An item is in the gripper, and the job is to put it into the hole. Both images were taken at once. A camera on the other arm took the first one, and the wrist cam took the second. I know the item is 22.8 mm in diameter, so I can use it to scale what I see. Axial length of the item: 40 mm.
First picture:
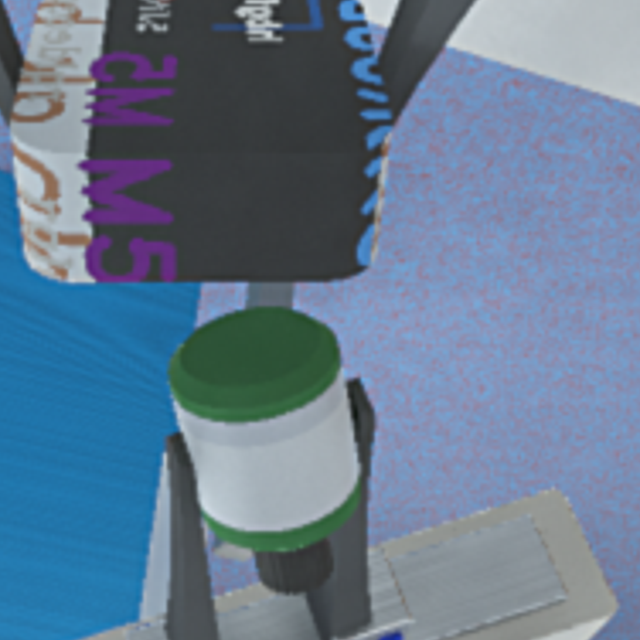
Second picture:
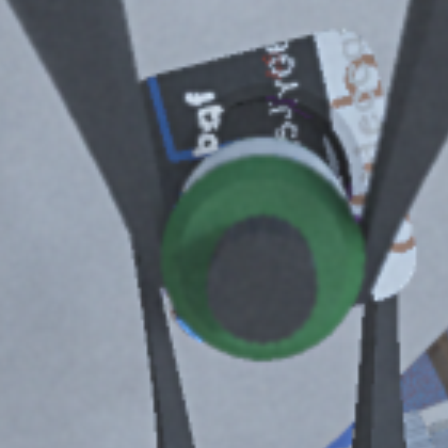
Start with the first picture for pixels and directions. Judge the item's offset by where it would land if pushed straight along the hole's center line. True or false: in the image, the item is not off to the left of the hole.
True
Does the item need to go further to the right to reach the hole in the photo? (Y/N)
N
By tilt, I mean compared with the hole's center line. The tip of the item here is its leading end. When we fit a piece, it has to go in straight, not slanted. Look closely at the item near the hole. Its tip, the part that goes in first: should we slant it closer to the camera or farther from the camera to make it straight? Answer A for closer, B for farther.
A
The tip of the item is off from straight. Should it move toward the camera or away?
toward
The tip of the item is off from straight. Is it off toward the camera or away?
away
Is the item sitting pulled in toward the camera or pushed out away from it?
Pulled in toward the camera, 4.8 mm.
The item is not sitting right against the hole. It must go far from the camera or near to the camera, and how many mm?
Far from the camera, by 4.8 mm.
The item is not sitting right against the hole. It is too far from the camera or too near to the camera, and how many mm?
Too near to the camera, by 4.8 mm.
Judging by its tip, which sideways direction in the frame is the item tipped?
Left
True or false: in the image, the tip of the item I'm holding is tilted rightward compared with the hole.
False
